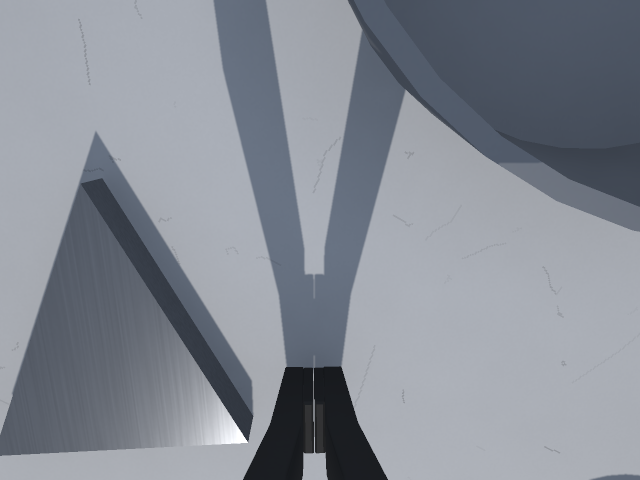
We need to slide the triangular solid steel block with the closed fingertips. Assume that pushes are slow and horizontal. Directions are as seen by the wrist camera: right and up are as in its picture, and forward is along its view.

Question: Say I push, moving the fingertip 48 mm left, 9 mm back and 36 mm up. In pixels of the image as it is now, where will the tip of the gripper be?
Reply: (116, 251)

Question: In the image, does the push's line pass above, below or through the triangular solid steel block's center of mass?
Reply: Above it

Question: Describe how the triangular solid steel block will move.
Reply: It slides, and turns counterclockwise by about 15° (seen from above).
